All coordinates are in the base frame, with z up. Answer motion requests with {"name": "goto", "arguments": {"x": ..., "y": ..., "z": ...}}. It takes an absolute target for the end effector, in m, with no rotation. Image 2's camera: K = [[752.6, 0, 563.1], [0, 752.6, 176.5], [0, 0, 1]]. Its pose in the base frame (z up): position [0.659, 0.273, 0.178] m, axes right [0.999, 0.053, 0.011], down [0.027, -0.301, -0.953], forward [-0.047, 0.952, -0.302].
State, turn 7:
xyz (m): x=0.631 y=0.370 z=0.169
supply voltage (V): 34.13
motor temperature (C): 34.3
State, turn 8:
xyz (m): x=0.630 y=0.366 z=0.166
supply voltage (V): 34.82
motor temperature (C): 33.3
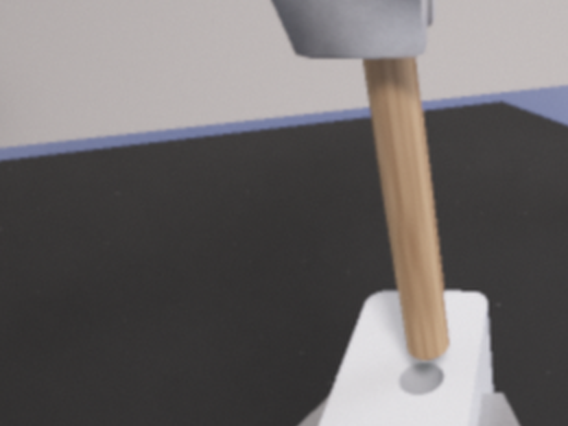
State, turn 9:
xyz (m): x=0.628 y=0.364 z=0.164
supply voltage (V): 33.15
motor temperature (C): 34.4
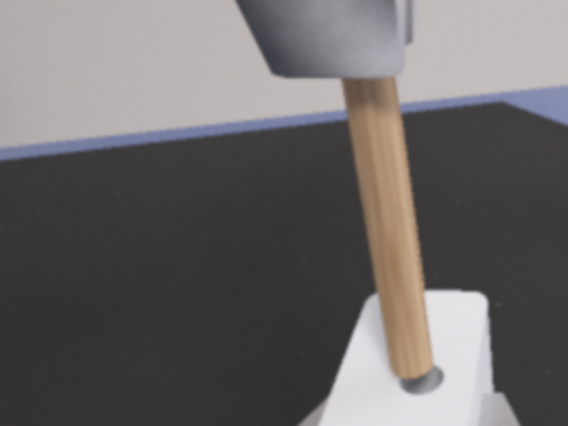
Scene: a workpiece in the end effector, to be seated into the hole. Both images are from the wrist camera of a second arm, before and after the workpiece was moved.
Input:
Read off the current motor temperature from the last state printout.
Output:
34.4 C

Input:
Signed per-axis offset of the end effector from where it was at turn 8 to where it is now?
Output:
x=-0.002 y=-0.002 z=-0.002

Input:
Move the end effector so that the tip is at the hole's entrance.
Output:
{"name": "goto", "arguments": {"x": 0.630, "y": 0.363, "z": 0.163}}
